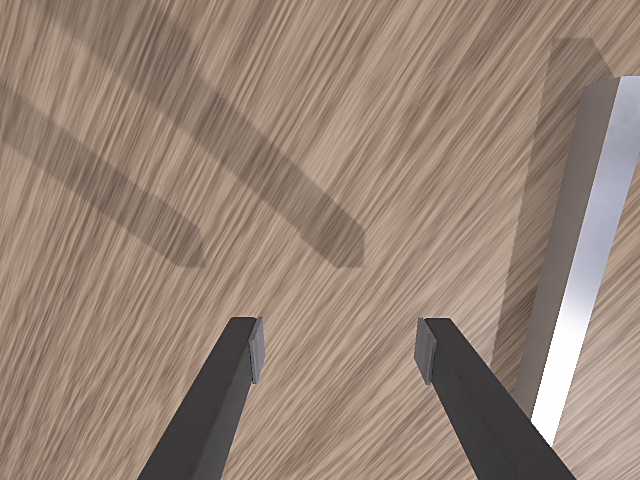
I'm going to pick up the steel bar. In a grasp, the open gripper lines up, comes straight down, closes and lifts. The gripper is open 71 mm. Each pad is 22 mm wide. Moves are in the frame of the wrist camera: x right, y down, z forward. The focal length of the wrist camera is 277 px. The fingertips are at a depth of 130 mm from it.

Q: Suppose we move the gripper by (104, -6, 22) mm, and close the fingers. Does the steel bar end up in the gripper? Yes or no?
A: Yes

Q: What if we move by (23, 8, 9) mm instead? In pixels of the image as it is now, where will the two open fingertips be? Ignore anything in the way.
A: (314, 346) and (455, 347)

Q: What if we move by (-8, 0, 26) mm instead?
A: (258, 320) and (384, 321)

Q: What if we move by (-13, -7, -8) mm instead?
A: (231, 327) and (392, 328)

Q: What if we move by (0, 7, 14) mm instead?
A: (269, 340) and (406, 340)

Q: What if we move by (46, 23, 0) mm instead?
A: (360, 385) and (512, 386)
